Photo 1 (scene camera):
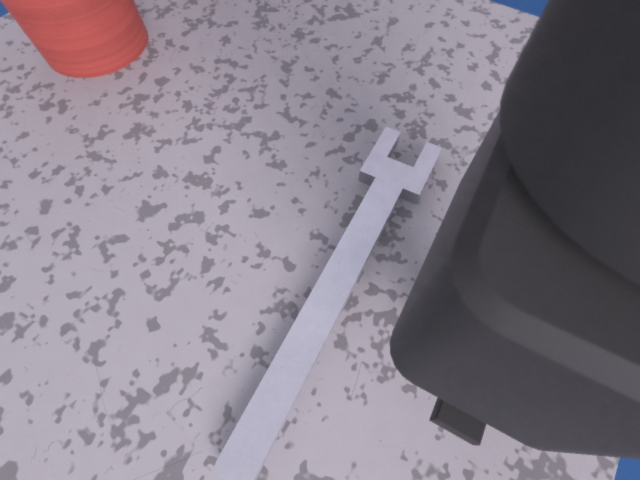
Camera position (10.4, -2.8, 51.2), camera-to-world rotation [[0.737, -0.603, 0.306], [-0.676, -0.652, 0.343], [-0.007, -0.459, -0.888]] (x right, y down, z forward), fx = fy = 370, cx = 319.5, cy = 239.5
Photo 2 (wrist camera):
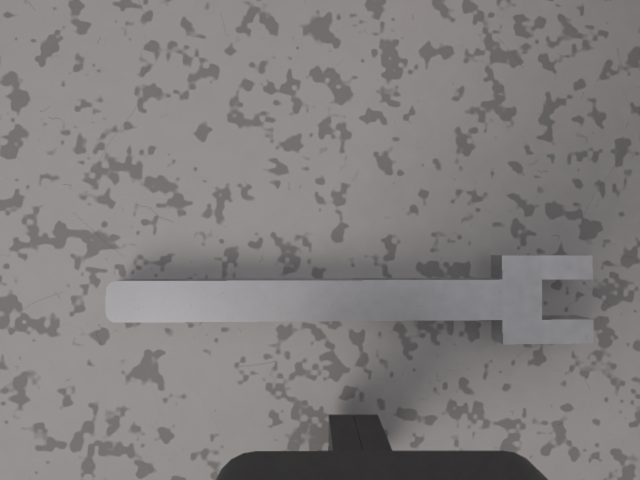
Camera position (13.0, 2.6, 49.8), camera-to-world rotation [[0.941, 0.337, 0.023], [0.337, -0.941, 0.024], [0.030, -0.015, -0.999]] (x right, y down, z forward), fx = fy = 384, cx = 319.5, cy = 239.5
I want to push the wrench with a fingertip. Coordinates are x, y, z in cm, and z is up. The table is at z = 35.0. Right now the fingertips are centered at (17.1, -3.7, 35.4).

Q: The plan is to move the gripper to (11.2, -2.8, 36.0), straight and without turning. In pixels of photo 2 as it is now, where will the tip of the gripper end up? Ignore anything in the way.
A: (209, 372)

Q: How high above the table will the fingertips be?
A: 1.0 cm

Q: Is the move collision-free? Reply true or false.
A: true
